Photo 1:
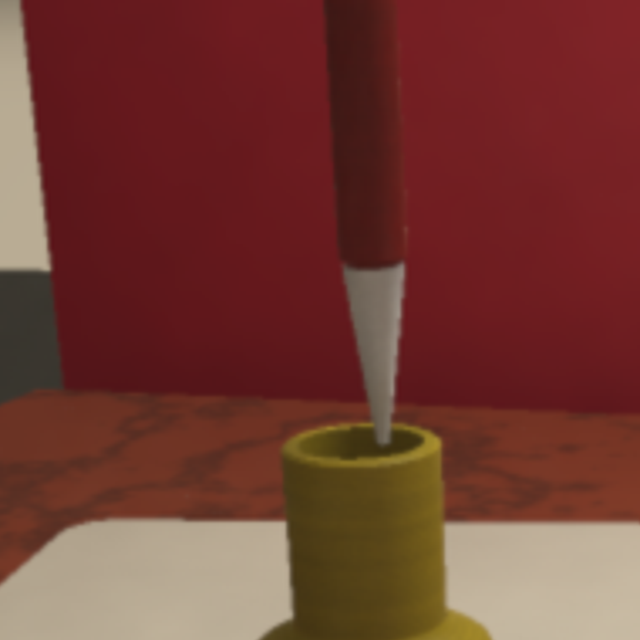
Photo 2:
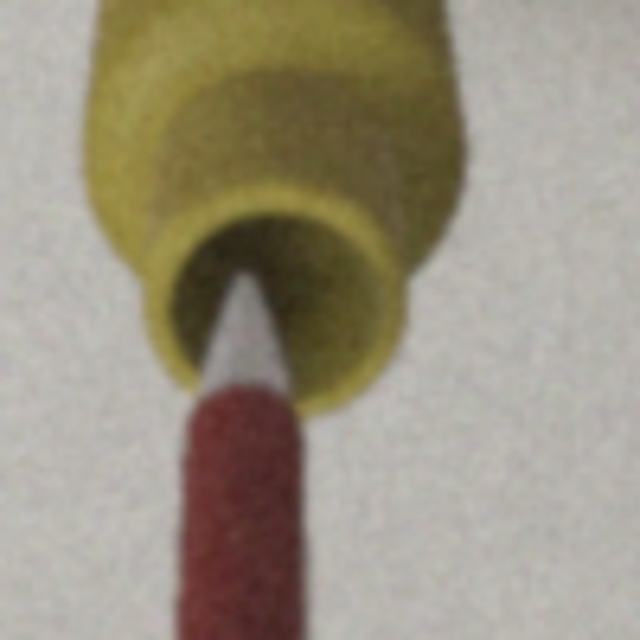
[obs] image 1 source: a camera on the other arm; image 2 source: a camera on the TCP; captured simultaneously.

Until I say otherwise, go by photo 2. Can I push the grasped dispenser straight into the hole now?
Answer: Yes. It's lined up and straight, so slide it straight in.
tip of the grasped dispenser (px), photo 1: (382, 442)
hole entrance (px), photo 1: (360, 442)
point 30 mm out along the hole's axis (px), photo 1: (345, 165)
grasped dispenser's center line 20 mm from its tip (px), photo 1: (373, 260)
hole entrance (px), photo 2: (275, 309)
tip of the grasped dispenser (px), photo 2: (245, 285)
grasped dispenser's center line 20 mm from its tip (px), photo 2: (244, 432)
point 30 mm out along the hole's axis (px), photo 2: (278, 542)
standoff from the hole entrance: 0 mm
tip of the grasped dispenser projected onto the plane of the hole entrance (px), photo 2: (245, 284)
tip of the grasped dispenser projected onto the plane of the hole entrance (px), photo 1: (382, 444)
